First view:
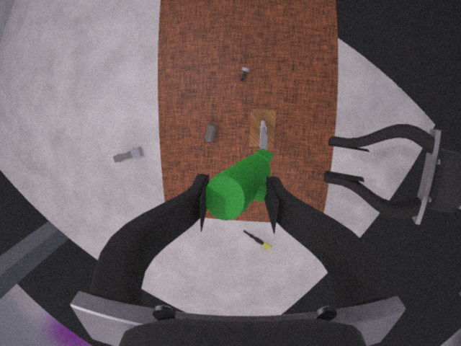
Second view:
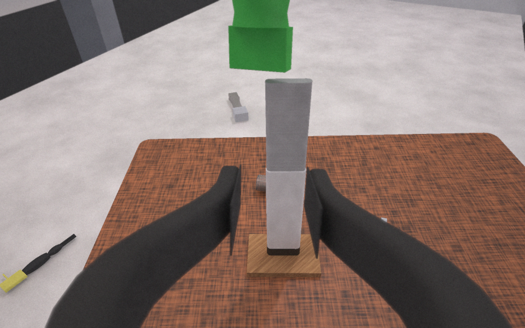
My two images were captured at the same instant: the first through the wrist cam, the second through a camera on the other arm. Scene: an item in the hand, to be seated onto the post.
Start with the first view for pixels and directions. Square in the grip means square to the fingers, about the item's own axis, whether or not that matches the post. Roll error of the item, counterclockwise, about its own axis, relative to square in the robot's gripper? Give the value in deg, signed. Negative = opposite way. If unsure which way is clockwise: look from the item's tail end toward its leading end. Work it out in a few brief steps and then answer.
Across its leading end, its midline runs from (255, 164) to (266, 169)
Square in the fingers, that would run from (254, 166) to (267, 167)
So it's rolled about 19° clockwise
Answer: -19
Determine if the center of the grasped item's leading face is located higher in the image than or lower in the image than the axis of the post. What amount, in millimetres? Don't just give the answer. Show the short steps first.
Leading end at (261, 167), post at (263, 148)
Gap along the axis ≈ 6.2 mm
Pushed straight on, it lands at (261, 165)
Its miss has a component of 16.9 px down in the image
Scale that way ≈ 1.14 px/mm
Offset = 16.9 / 1.14 = 14.8 mm
Answer: Lower, 14.8 mm
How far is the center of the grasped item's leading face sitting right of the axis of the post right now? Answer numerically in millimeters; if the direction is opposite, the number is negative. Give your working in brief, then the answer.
Leading end at (261, 167), post at (263, 148)
Gap along the axis ≈ 6.2 mm
Pushed straight on, it lands at (261, 165)
Its miss has a component of 1.9 px left
Scale that way ≈ 1.17 px/mm
Offset = 1.9 / 1.17 = 1.6 mm
Answer: -1.6
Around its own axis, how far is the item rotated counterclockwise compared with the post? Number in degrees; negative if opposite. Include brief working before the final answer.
Across its leading end, its midline runs from (255, 164) to (266, 169)
Matched to the post, that would run from (254, 166) to (267, 167)
So it's rolled about 19° clockwise
Answer: -19
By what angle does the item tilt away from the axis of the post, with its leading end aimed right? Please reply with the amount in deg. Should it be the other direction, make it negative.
15
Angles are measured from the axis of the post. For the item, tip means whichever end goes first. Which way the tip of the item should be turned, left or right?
It should be turned to the left.
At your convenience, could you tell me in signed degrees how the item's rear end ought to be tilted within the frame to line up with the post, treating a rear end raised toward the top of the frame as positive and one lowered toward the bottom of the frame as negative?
-2°
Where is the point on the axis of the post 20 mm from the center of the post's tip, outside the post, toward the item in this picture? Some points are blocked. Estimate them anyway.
(263, 153)
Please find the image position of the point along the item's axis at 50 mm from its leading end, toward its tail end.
(240, 184)
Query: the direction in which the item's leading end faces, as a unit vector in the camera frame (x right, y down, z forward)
[0.38, -0.25, 0.89]
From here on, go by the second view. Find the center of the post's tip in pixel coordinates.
(288, 80)
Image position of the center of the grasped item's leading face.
(260, 68)
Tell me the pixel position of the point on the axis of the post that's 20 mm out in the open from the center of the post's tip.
(289, 42)
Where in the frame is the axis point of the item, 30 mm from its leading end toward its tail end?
(260, 4)
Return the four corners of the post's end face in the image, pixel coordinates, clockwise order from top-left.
(265, 78), (311, 78), (312, 82), (265, 83)
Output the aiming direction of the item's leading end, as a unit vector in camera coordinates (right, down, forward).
[-0.01, 0.91, 0.42]
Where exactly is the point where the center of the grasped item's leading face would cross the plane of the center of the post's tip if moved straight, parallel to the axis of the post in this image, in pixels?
(260, 80)
